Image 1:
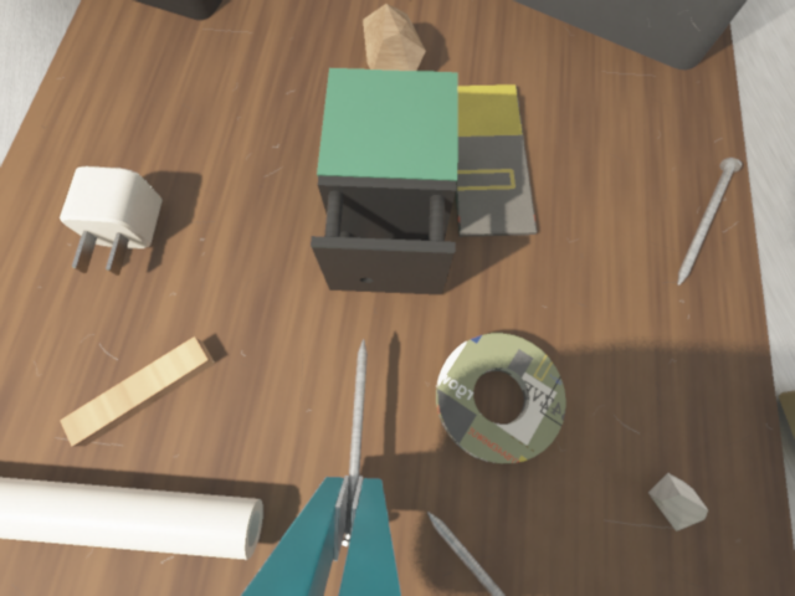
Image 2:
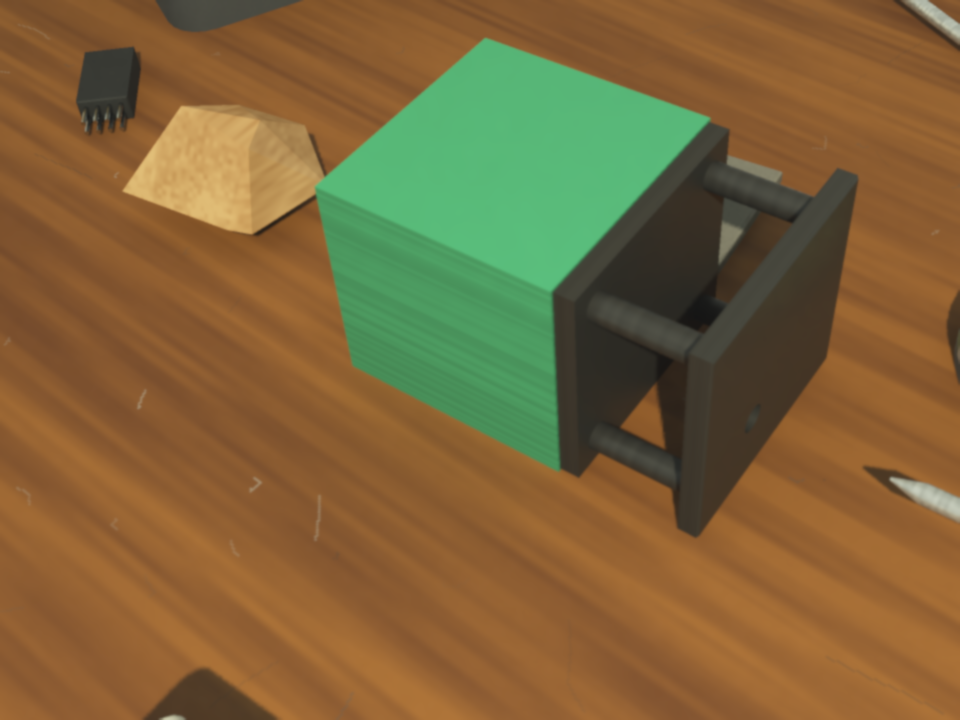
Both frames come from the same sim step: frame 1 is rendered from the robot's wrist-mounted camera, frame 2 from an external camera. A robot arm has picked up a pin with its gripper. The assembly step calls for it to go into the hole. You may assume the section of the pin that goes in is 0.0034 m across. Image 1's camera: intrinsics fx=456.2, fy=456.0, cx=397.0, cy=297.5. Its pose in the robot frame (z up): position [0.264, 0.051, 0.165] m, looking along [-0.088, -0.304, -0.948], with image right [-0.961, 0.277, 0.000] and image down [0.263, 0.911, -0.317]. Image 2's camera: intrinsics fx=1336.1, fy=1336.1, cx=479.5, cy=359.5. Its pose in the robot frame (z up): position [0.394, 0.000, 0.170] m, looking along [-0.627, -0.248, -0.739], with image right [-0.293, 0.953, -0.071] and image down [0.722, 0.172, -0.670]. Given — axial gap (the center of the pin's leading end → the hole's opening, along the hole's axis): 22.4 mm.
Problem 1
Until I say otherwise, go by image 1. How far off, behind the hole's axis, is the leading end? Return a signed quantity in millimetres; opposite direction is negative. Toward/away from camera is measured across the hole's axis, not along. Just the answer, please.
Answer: 0
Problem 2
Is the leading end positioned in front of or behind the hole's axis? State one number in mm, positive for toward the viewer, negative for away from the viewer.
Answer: 0
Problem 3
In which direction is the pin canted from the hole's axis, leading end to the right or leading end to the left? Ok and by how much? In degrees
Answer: 0 deg
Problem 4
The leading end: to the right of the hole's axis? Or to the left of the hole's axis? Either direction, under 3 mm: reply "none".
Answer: none
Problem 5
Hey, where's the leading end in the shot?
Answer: (363, 339)
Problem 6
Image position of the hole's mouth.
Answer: (366, 280)
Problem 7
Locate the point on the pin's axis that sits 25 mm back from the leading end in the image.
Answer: (358, 412)
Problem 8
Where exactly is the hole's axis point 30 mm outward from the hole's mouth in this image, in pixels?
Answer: (360, 361)
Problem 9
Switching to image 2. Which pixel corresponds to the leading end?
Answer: (890, 478)
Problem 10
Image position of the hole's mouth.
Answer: (752, 418)
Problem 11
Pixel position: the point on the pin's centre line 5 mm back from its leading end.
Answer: (922, 493)
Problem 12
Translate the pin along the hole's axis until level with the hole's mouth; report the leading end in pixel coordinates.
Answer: (754, 416)
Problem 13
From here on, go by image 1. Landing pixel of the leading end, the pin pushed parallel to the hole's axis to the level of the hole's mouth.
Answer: (367, 280)
